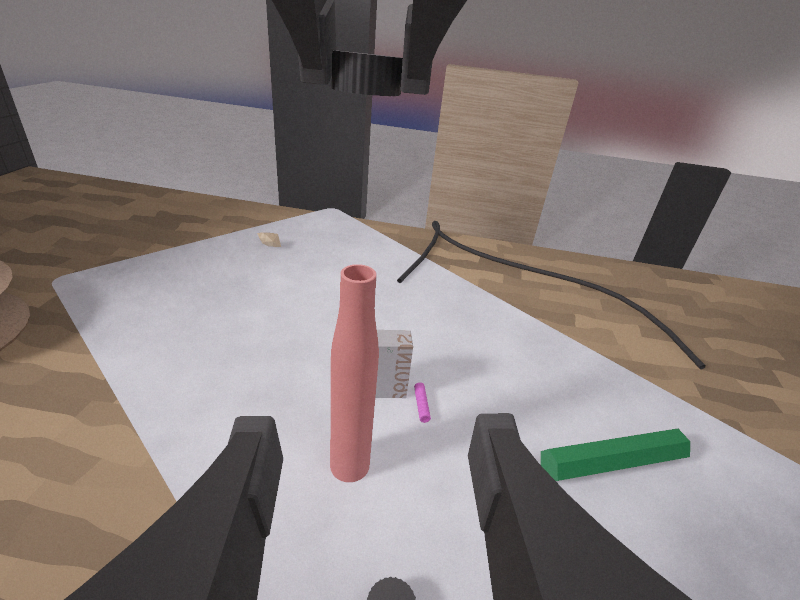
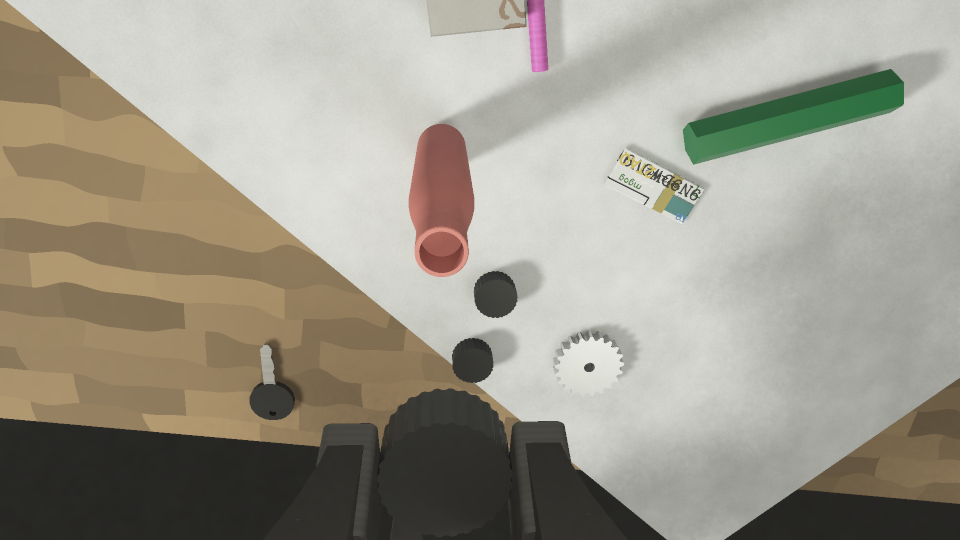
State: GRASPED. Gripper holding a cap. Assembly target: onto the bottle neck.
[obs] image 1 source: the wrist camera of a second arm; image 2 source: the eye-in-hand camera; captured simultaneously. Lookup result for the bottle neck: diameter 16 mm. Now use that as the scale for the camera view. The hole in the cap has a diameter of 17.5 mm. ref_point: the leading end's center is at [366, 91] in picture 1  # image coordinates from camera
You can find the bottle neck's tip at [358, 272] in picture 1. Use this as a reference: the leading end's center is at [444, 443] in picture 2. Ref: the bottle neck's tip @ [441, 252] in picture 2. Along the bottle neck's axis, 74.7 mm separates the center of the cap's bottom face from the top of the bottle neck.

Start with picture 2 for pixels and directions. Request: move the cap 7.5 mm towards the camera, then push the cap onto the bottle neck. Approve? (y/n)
No. Tilt the cap's tail end 5° away from the camera, pivoting on its leading end. Then make that move, and slide it straight on.
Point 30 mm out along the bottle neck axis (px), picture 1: [361, 208]
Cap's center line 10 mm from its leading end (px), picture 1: [368, 57]
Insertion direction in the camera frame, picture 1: [-0.09, 0.83, 0.56]
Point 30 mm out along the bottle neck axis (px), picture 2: [441, 298]
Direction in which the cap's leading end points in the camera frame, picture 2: [-0.06, -0.32, 0.95]
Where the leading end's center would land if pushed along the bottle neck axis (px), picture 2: [443, 276]
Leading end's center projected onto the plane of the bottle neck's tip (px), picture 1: [357, 281]

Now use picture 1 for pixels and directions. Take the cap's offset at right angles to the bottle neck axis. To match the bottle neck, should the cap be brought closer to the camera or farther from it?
Farther

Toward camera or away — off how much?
7.6 mm toward the camera.
